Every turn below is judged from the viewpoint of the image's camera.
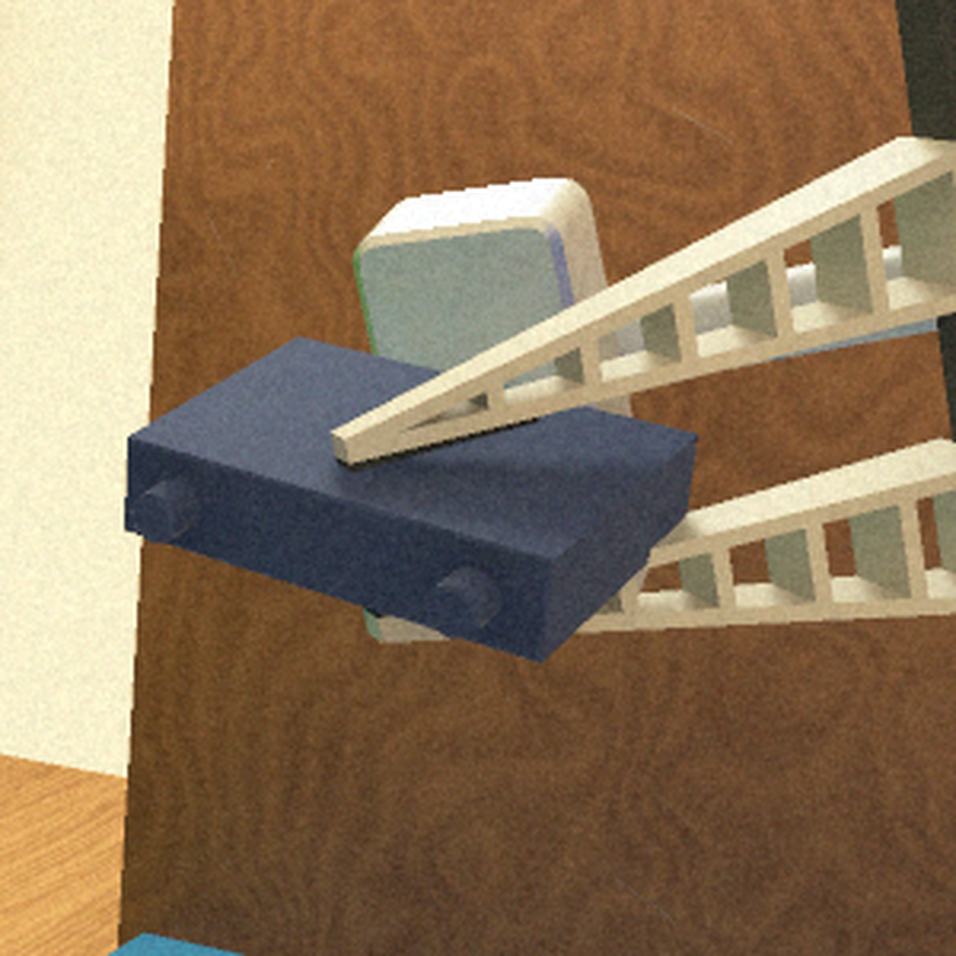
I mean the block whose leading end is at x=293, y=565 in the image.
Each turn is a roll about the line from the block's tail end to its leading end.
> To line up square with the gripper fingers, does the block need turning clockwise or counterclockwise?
counterclockwise

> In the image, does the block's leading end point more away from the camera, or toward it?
toward
